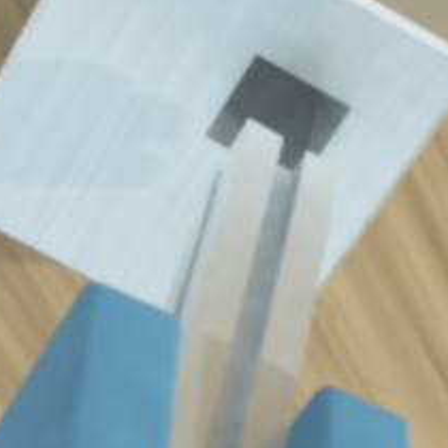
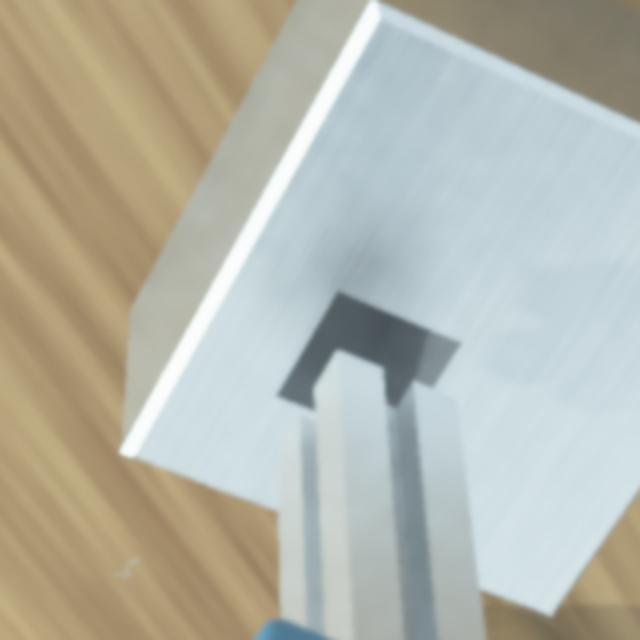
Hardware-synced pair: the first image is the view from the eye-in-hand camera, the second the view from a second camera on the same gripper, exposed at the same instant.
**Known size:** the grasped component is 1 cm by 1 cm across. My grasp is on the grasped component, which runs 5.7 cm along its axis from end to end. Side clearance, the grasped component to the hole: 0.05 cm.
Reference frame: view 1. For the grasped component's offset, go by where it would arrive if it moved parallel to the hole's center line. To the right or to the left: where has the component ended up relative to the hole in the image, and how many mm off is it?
To the right, 1 mm

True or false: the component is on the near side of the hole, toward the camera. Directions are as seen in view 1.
False
